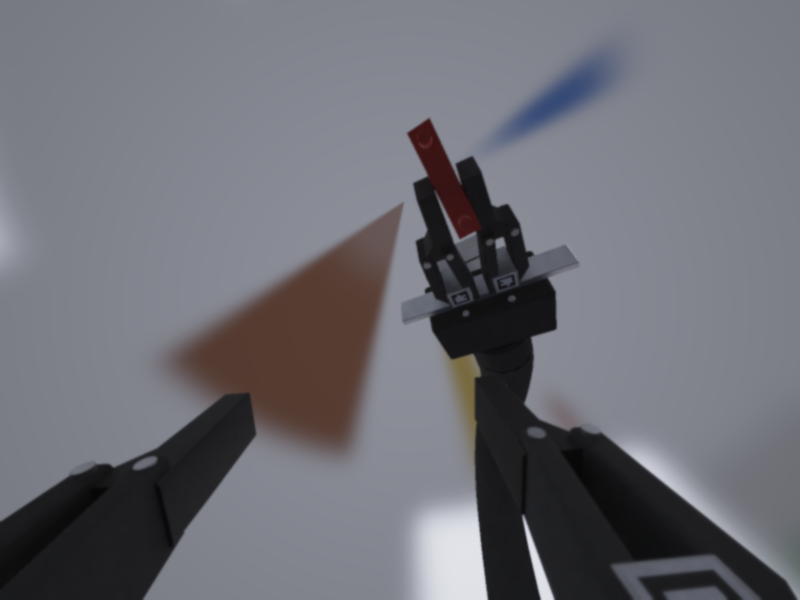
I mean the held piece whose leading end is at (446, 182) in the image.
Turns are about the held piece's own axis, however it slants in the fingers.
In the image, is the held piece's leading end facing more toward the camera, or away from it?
toward
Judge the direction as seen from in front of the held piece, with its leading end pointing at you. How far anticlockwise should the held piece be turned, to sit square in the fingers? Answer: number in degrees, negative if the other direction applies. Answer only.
-7
